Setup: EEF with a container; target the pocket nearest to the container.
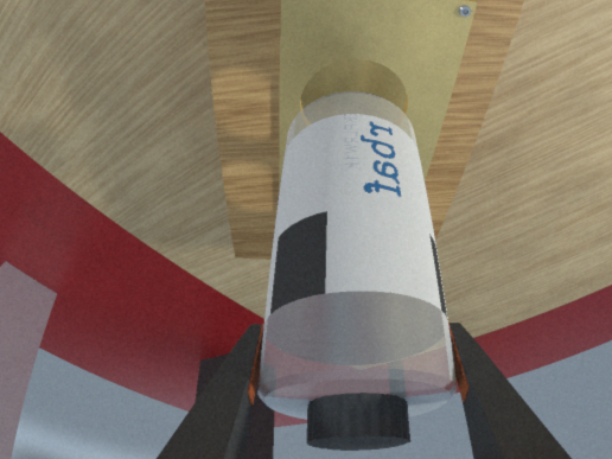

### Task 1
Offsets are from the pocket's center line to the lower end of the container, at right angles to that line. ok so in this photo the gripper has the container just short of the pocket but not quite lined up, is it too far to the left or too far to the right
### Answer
too far to the left

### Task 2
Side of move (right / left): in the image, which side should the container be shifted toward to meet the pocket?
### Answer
Right

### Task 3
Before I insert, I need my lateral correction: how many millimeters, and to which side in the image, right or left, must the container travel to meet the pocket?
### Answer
3 mm, right

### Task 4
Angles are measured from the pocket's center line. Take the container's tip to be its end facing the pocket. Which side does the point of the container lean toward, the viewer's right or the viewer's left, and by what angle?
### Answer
The viewer's right, 1.7°

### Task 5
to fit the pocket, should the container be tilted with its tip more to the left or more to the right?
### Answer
left

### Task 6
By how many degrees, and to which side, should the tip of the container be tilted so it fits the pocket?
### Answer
1.7° to the left

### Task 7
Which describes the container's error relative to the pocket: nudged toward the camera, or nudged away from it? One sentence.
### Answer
It's nudged toward the camera.

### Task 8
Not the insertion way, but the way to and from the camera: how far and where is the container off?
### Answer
9 mm too close to the camera
